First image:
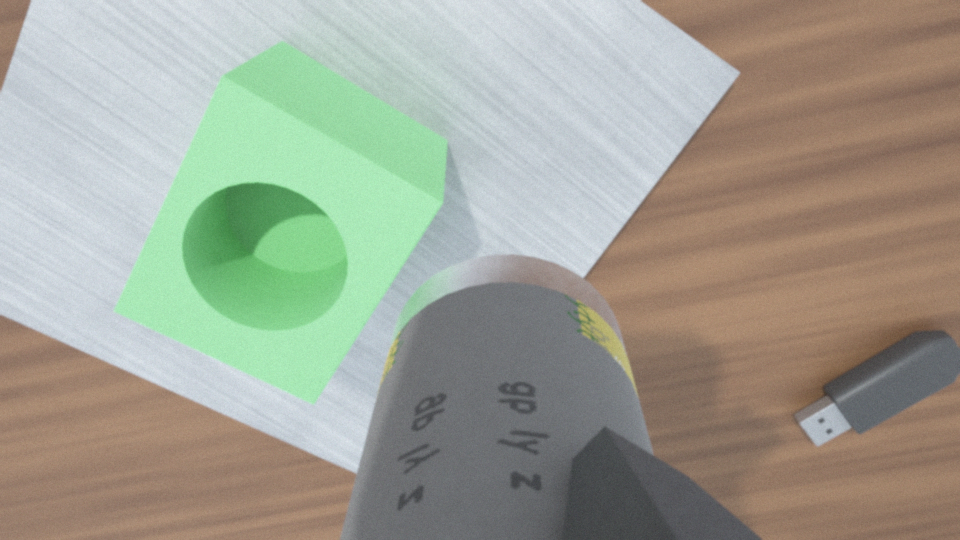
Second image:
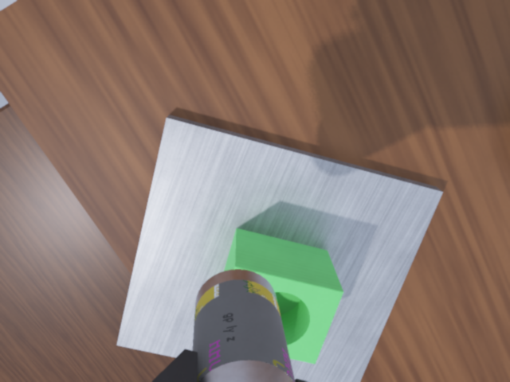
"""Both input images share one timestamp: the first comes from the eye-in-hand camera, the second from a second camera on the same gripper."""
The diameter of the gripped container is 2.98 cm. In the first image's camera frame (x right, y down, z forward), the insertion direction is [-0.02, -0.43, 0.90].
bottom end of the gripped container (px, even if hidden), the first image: (506, 347)
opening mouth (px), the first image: (265, 260)
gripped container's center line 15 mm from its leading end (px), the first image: (506, 423)
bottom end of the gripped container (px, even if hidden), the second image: (236, 301)
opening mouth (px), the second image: (278, 319)
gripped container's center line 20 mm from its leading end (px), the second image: (238, 336)
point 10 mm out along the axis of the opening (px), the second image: (279, 332)
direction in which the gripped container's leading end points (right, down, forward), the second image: [-0.09, -0.37, 0.93]
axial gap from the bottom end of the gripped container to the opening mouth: 0.0446 m
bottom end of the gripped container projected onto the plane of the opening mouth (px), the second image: (237, 247)
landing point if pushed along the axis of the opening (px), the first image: (492, 222)
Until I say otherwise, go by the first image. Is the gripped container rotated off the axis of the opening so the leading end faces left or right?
right
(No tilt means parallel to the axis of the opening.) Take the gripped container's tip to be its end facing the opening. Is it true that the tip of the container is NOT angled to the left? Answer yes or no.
yes
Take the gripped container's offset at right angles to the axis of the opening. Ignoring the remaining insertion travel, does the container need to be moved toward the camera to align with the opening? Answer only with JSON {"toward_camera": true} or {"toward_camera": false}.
{"toward_camera": false}
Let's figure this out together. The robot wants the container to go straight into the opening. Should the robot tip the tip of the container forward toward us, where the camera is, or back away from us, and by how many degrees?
Back away from us, 3.4 degrees.
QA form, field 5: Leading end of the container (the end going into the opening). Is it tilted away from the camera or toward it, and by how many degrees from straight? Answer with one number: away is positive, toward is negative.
-3.4°
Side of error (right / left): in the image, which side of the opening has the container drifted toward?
Right
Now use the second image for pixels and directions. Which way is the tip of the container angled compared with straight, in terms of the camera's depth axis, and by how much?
Toward the camera, 2.5°
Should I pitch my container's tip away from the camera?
Yes.
